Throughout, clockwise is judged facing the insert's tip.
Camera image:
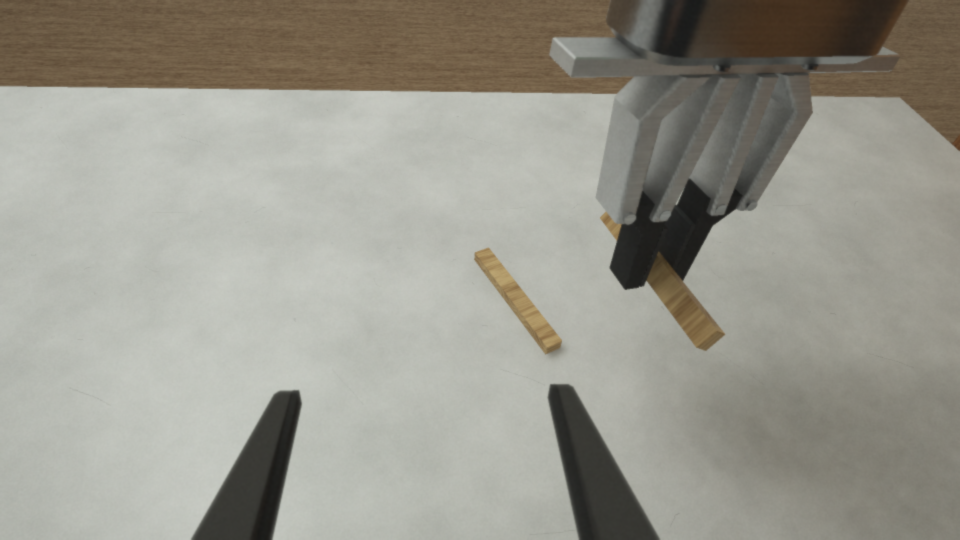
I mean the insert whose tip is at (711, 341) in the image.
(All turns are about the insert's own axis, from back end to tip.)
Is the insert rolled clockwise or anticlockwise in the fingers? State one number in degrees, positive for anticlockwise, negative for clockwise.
-31
